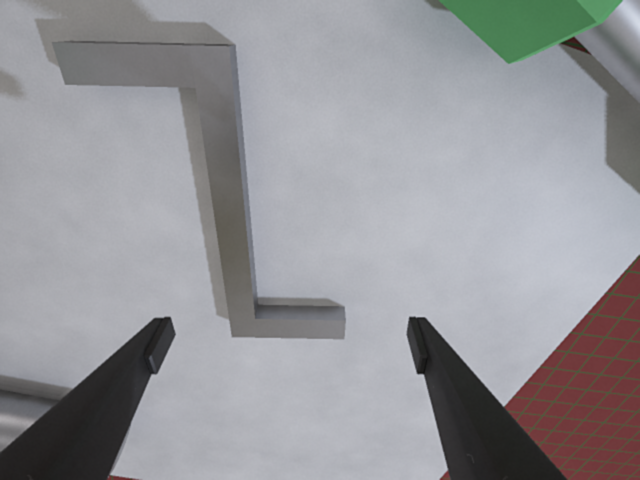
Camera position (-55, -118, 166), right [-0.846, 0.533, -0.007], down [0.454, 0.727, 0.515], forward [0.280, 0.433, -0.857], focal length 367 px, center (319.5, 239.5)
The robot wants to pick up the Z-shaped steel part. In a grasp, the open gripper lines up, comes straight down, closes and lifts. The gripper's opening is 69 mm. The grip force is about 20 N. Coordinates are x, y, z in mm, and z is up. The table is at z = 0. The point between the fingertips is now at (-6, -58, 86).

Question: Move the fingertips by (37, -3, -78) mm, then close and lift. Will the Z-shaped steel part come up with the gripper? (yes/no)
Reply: yes
